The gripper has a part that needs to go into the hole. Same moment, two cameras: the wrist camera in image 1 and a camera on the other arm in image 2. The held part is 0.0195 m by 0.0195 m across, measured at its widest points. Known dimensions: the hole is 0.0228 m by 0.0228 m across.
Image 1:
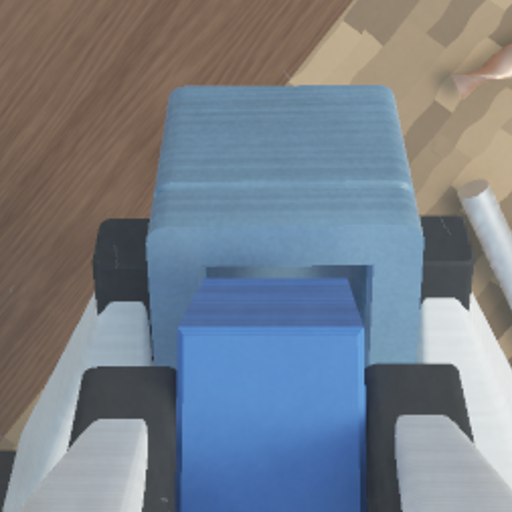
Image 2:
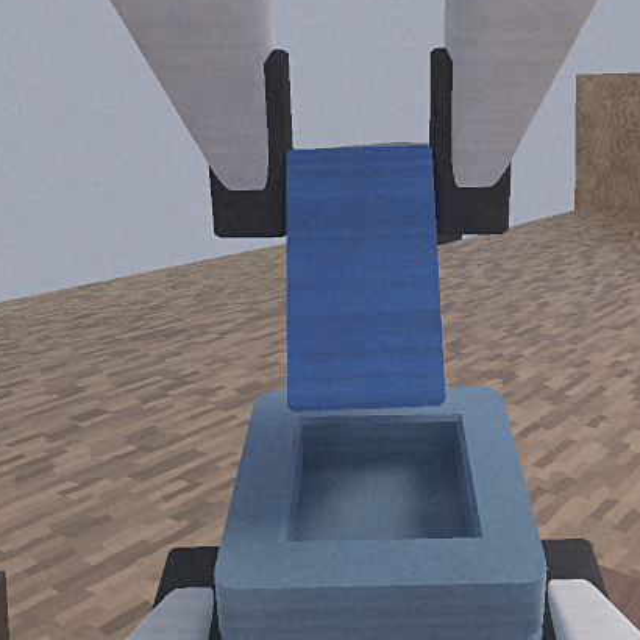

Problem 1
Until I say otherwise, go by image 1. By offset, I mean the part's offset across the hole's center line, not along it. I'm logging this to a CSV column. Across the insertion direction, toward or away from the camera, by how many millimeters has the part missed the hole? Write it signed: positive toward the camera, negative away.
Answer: 4
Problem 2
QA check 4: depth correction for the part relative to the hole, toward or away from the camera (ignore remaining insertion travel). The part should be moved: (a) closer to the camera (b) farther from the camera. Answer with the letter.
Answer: b
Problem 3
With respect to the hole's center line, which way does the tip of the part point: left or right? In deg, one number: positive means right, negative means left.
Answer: 0.8
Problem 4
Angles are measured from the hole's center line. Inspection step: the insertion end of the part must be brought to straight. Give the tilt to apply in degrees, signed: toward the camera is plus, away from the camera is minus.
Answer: 33.9°
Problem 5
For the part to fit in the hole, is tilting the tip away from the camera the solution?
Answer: No
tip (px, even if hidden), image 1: (275, 354)
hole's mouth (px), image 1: (285, 332)
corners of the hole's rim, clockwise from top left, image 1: (202, 270), (367, 268), (363, 391), (207, 393)
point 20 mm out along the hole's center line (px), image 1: (288, 455)
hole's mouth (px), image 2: (379, 470)
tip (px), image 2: (368, 407)
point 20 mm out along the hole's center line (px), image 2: (378, 338)
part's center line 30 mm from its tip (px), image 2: (361, 191)
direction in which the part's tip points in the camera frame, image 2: [0.04, 0.96, -0.26]
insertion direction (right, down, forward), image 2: [0.01, 0.95, 0.32]
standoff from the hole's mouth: 7 mm
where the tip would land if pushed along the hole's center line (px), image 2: (368, 453)
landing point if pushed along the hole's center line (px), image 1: (274, 313)
